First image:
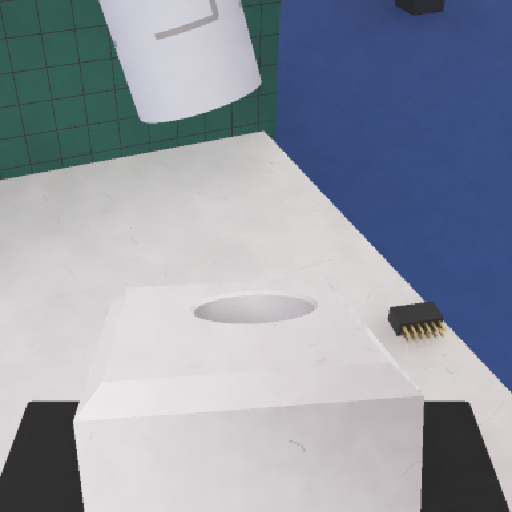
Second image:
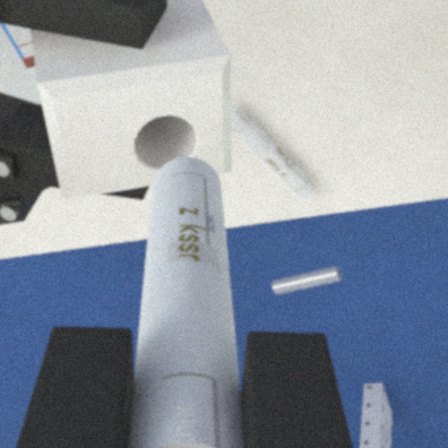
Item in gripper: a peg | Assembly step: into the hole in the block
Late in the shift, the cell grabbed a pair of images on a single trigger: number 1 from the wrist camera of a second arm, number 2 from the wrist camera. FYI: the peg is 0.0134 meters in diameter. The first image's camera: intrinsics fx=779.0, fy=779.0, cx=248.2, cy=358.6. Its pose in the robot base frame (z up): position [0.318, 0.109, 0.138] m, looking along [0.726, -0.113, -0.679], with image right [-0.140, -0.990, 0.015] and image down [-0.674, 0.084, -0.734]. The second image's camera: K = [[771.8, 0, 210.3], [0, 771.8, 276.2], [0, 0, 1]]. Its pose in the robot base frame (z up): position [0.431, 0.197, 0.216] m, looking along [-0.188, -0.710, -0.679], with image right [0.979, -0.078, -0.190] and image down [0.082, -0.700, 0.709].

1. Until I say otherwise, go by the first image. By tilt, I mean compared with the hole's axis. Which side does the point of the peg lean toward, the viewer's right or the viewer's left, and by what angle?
The viewer's right, 13.4°
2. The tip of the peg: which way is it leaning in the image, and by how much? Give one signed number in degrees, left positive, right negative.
-13.4°
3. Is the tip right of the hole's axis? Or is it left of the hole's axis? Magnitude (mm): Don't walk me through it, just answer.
Left, 4.7 mm
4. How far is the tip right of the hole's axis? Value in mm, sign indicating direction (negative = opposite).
-4.7
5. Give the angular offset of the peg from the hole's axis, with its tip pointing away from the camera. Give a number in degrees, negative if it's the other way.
11.9
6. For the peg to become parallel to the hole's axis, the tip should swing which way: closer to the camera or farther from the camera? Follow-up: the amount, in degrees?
Closer, 11.9 deg
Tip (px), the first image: (200, 99)
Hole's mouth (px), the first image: (253, 305)
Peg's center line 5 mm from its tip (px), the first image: (185, 50)
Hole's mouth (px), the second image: (166, 143)
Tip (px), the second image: (187, 189)
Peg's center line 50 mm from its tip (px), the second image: (186, 336)
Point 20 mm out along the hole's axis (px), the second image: (184, 199)
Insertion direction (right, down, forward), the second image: [-0.23, -0.68, 0.70]
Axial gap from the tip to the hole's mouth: 22.8 mm
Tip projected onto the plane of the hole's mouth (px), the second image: (165, 125)
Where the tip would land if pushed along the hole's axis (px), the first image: (212, 308)
